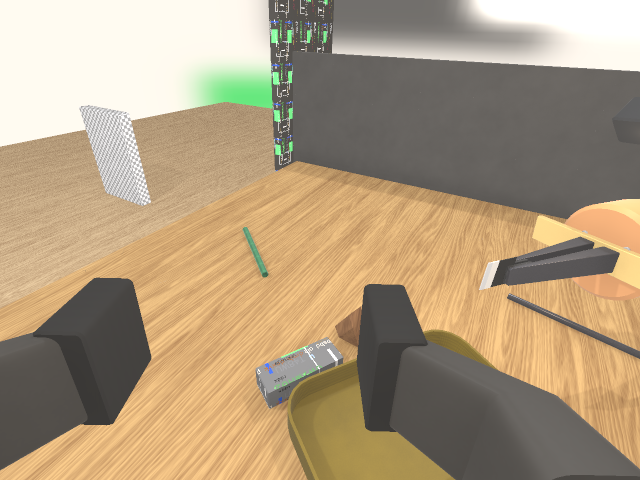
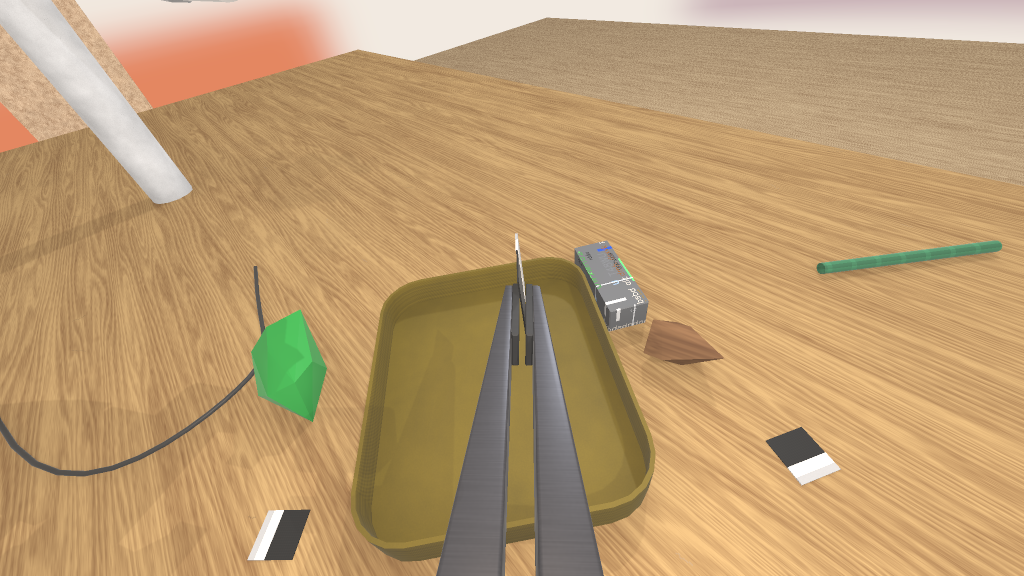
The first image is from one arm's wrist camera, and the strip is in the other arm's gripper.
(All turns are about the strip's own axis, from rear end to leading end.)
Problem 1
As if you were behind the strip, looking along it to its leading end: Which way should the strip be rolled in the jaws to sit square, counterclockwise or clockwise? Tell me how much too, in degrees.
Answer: clockwise, 6°

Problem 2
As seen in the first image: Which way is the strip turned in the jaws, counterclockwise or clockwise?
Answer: clockwise

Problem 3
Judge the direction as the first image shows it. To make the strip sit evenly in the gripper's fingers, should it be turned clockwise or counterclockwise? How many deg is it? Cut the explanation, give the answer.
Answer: counterclockwise, 6°
